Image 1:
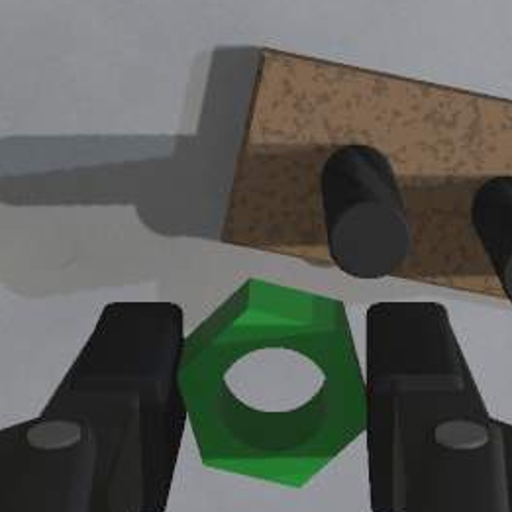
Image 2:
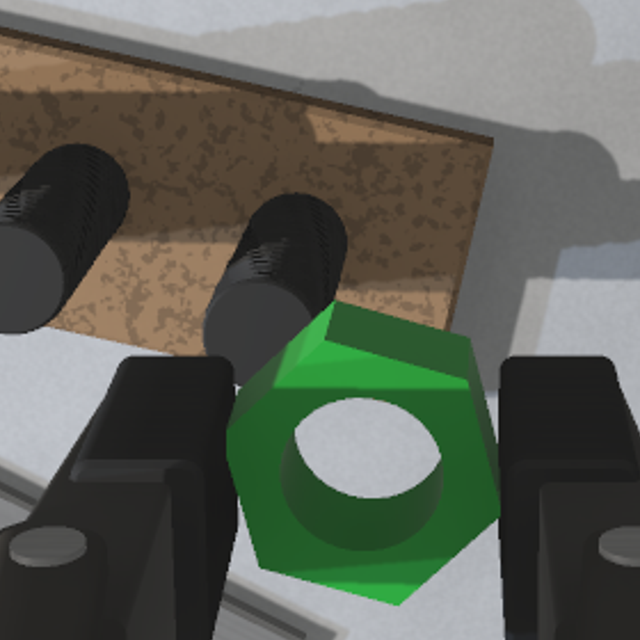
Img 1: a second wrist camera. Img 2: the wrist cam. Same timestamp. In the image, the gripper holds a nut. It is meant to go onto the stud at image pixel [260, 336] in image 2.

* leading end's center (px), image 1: x=274, y=363
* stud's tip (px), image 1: x=370, y=240
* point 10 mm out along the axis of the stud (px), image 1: x=374, y=264
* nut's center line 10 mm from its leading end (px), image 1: x=274, y=399
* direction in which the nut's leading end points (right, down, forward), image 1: [-0.03, -0.27, 0.96]
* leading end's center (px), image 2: x=370, y=426
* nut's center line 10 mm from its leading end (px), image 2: x=362, y=474
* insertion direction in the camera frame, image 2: [0.04, -0.25, 0.97]
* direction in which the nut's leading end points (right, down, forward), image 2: [0.03, -0.24, 0.97]
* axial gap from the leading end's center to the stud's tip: 33 mm
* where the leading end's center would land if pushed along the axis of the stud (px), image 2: x=396, y=298
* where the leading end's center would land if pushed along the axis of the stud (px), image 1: x=274, y=269
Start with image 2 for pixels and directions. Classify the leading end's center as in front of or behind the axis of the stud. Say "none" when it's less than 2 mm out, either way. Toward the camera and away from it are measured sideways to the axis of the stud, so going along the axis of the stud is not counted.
in front
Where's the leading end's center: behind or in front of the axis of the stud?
in front
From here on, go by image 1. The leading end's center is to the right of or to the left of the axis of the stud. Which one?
left
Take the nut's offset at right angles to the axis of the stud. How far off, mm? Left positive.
14 mm
